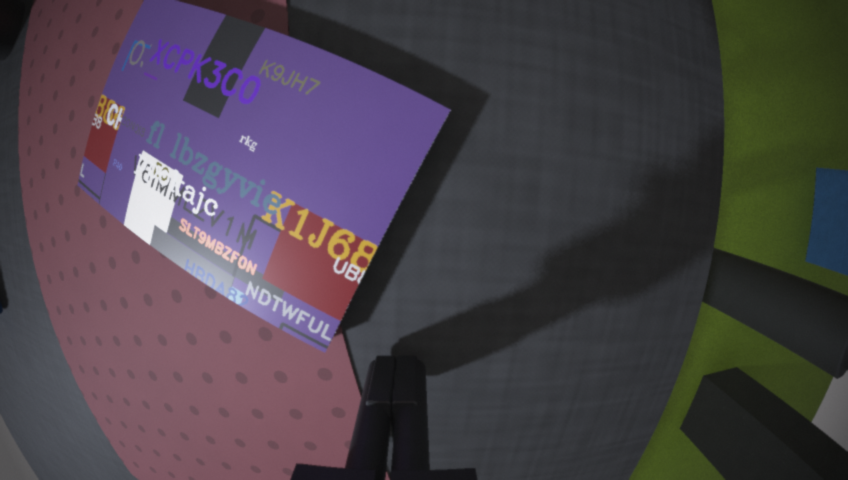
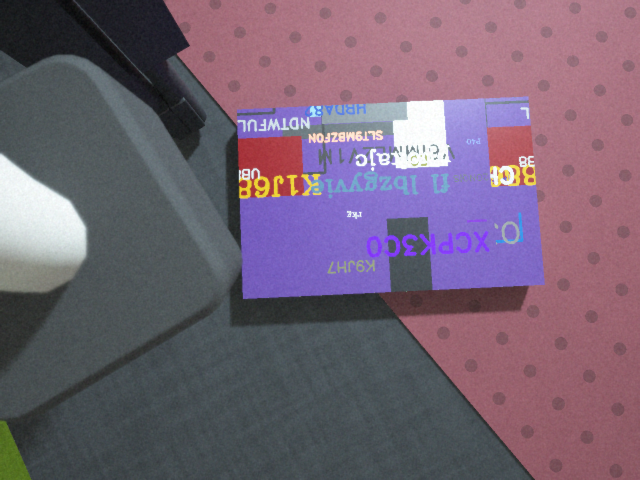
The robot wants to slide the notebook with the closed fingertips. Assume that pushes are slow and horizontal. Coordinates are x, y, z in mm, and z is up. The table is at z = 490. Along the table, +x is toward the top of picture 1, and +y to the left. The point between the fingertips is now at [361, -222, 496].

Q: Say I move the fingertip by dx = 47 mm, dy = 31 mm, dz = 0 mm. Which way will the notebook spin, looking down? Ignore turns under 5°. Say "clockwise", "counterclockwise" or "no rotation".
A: no rotation
